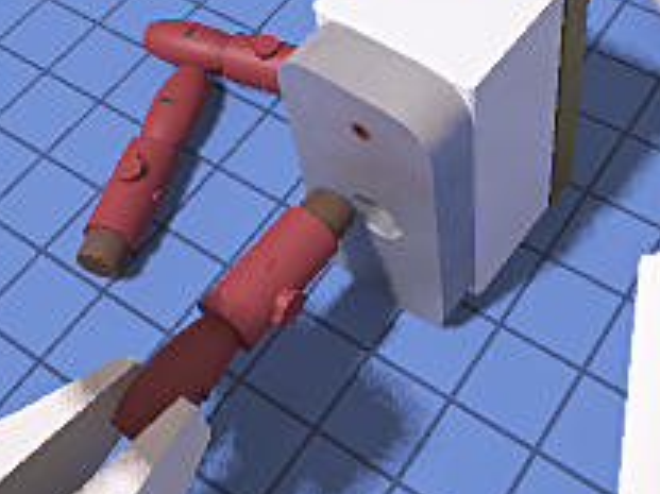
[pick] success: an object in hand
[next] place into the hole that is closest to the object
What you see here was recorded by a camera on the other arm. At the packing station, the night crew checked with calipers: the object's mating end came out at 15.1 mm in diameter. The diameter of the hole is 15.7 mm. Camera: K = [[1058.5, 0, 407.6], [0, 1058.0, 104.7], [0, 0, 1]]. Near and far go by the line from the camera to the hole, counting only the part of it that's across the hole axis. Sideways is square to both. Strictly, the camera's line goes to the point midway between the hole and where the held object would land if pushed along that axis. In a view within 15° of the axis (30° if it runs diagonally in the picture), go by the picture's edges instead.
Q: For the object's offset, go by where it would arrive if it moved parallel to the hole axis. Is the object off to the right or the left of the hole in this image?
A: The left
